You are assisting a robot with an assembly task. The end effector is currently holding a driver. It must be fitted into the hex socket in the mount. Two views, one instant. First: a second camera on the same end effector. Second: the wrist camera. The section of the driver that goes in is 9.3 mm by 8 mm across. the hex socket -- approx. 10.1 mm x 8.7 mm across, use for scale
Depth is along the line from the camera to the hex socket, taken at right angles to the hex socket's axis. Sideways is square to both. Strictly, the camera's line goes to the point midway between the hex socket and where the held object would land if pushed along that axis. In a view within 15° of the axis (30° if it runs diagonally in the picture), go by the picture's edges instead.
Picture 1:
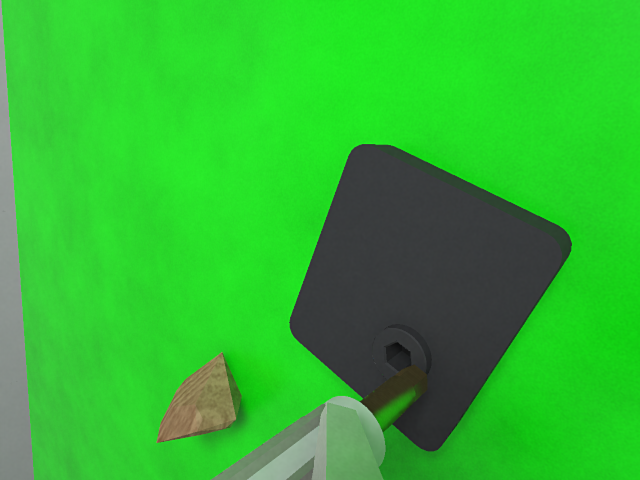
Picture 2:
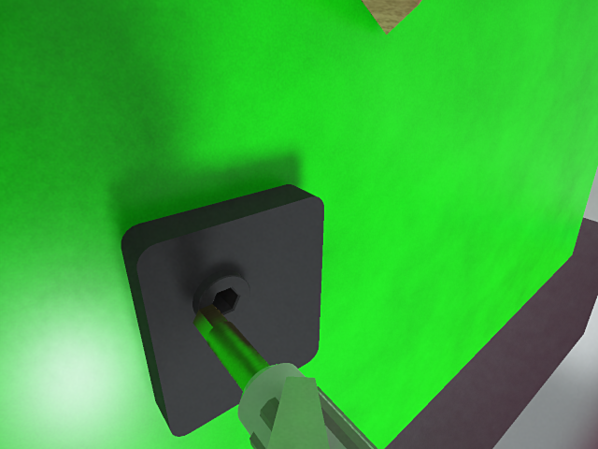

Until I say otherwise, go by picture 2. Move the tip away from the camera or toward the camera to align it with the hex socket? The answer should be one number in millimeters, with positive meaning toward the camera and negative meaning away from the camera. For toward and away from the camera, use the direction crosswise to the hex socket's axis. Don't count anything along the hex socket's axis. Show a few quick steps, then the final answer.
Picture 2: tip at [205, 315], hex socket at [225, 301]
Picture 1: tip at [415, 378], hex socket at [397, 357]
Let g be the gap along the axis, d the offset away from picture 2's camera, and s the offset to the right in picture 2
s ≈ -7.4 mm
In picture 2 it looks -1.2 mm out along the axis: 0.69 g + 0.72 d + 0.03 s = -1.2
In picture 1 it looks -0.6 mm out along the axis: 0.6 g - 0.56 d + 0.57 s = -0.6
Solving: g = 2.5 mm, d = -3.8 mm
Answer: -3.8

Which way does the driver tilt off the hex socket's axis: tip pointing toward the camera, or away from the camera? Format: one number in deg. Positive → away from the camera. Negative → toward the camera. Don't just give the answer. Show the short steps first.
If it were straight, the driver would be seen about 43° from end-on
It's seen about 46° from end-on
Its tail end leans 46 - 43 = 3° away from the camera, so its tip points toward the camera
Answer: -3
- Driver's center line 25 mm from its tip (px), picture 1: [373, 414]
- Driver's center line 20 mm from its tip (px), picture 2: [238, 355]
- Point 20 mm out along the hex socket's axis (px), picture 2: [258, 335]
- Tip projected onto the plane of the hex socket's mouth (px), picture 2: [202, 311]
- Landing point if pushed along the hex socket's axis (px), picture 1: [419, 375]

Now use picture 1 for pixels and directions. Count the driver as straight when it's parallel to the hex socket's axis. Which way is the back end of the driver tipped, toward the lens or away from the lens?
Toward the lens
